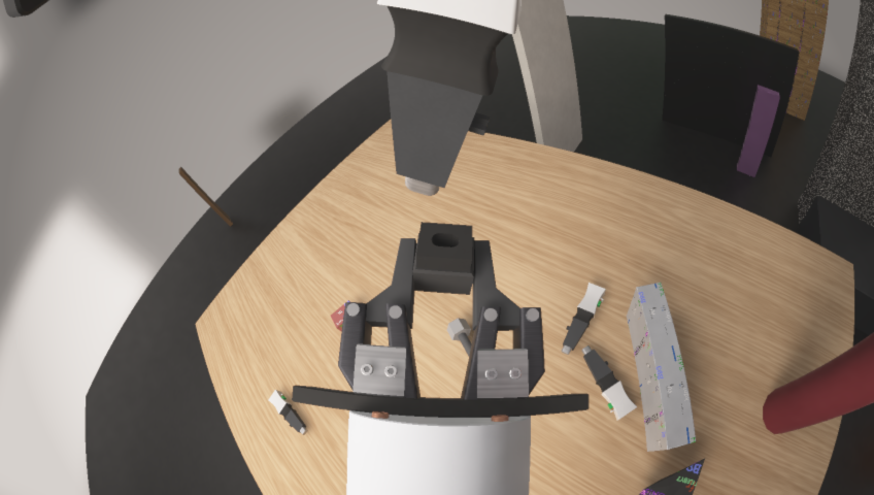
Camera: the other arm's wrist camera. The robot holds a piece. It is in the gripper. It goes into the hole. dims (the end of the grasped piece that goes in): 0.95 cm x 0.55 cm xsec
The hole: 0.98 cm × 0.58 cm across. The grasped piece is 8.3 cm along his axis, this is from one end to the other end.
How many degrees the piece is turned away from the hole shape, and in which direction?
10° clockwise

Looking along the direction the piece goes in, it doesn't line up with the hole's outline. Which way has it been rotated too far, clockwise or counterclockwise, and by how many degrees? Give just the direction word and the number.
clockwise 10

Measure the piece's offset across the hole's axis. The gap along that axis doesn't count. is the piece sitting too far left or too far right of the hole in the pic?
too far left

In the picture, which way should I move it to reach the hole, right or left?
right

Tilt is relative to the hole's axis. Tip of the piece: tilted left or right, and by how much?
Left by 7°

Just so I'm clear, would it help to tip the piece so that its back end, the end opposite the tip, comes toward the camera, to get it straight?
No

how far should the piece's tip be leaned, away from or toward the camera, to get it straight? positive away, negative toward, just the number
-9°

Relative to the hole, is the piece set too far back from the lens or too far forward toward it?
Too far forward toward the lens, 3.3 mm.
